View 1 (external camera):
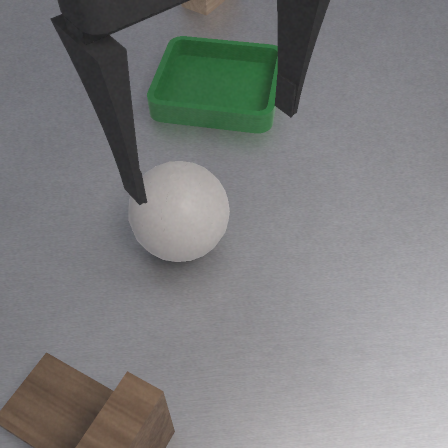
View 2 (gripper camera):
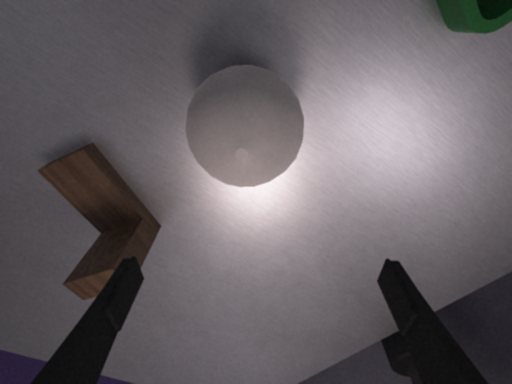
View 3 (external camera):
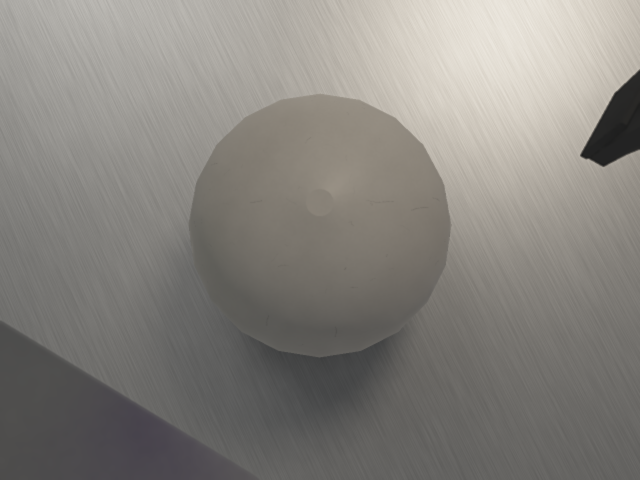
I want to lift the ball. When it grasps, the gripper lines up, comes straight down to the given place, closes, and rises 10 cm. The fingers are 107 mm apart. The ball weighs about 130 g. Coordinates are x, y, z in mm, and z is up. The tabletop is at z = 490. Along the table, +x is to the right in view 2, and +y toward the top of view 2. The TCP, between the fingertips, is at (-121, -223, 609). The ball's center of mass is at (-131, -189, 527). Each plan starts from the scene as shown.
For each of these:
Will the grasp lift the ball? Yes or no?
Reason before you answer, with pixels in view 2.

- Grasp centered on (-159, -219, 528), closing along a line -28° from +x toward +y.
Open fingertips: (130, 136) and (271, 201)
Their height above the table: 38 mm
Way in: clear.
The fingers overlap it by 16 mm from their tips.
They only catch its edge, so the first finger pushes it aside.
Answer: No

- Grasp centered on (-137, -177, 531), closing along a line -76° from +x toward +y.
Open fingertips: (203, 5) and (256, 185)
Their height above the table: 41 mm
Way in: clear.
The fingers overlap it by 33 mm from their tips.
Width at the pads: 72 mm
Once gripped, the pads press on it about 10° from head-on.
Weight: about 130 g
Center of mass: (245, 129), 3 mm horizontally from the middle of where it's gripped
The pads can hold that.
Answer: Yes
